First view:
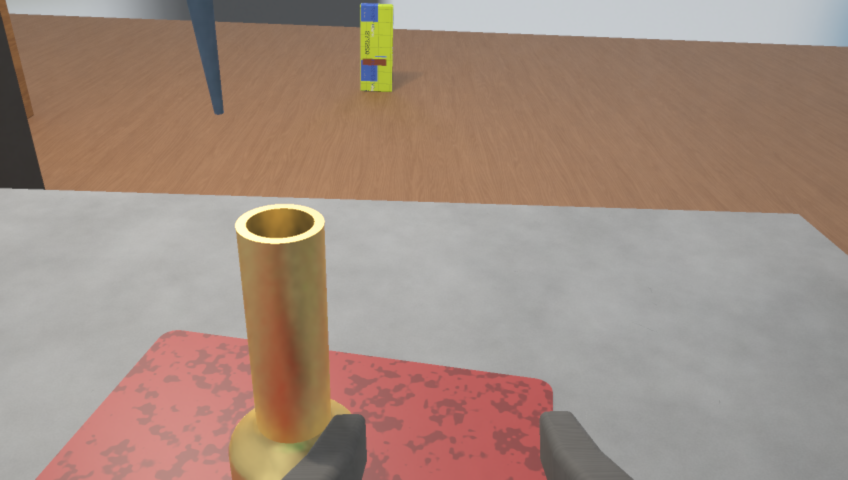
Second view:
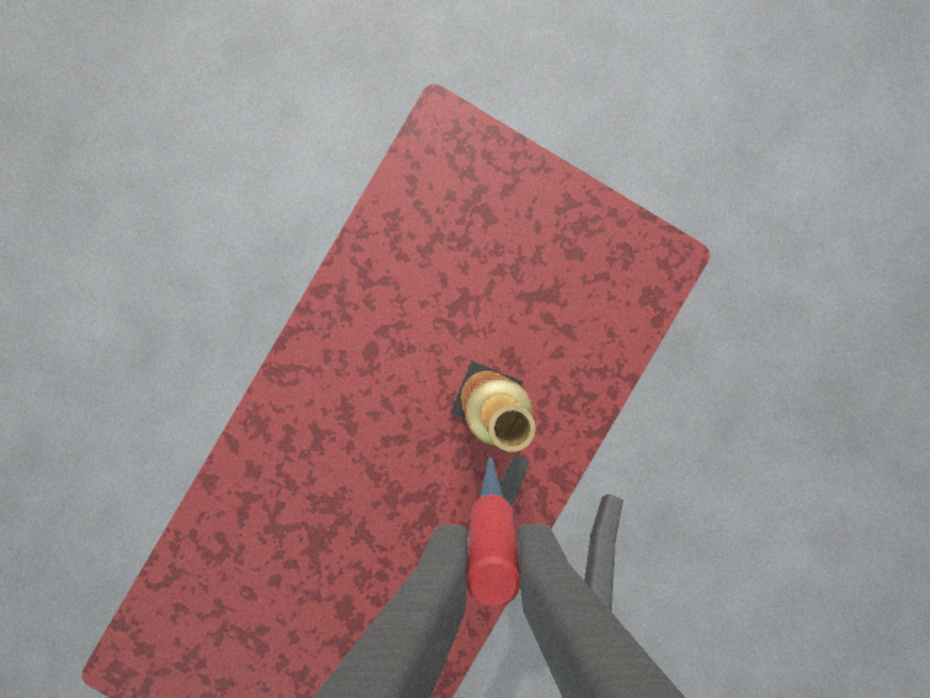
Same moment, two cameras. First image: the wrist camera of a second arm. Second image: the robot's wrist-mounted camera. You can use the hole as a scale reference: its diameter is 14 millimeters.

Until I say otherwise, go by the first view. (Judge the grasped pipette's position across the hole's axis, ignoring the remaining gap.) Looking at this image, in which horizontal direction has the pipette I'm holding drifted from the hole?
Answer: To the left.
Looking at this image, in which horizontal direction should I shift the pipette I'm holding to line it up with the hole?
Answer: To the right.
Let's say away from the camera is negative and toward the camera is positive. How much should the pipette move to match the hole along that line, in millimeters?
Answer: -8.4 mm
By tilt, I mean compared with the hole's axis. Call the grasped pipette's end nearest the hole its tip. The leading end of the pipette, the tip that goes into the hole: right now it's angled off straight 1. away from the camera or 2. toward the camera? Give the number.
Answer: 1
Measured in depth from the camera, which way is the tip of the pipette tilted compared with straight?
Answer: Away from the camera
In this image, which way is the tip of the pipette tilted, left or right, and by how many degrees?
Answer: Right, 3 degrees
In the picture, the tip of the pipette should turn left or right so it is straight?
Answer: left
